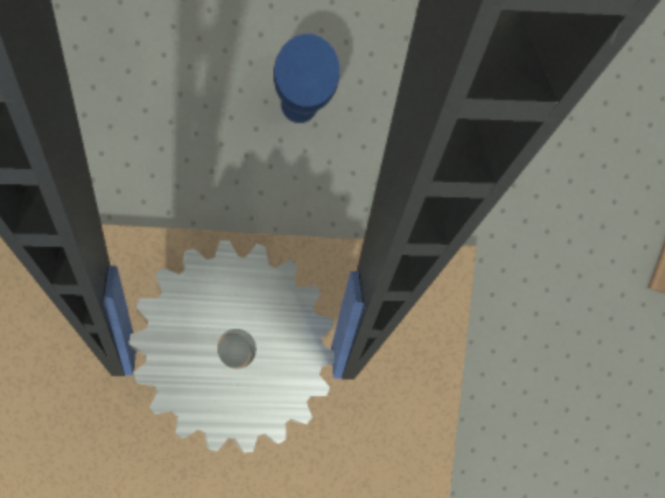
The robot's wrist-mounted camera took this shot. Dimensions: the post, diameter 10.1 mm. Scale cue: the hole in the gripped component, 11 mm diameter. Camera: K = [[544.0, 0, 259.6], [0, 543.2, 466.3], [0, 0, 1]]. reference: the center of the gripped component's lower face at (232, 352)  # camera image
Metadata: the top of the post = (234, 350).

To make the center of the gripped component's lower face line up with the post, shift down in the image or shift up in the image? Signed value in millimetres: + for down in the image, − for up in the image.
-0.7

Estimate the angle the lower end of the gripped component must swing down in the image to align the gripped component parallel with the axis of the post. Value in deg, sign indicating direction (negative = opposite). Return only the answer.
-4
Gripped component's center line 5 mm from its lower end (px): (234, 350)
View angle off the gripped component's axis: 10°

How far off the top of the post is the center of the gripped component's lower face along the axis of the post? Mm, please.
Unclear when looking along the axis: about 0 to 17 mm. A side view would help.
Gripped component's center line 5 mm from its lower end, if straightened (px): (232, 351)
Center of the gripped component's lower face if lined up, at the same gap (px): (234, 349)
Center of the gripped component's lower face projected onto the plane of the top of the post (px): (232, 353)
